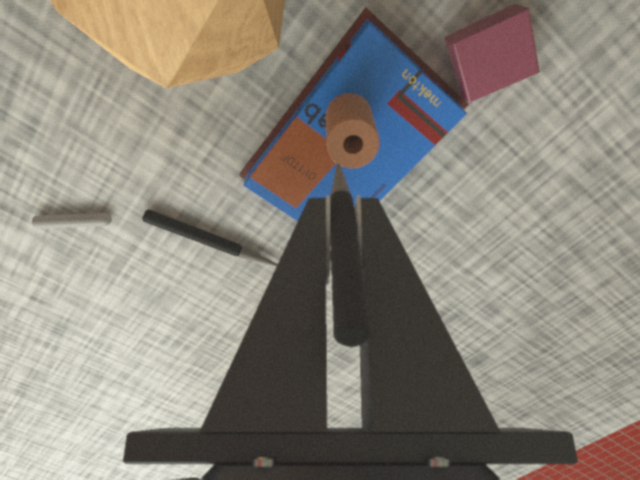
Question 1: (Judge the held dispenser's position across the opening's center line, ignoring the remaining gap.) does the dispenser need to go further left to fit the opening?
no

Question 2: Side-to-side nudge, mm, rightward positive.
6 mm

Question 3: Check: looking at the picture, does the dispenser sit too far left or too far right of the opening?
Too far left
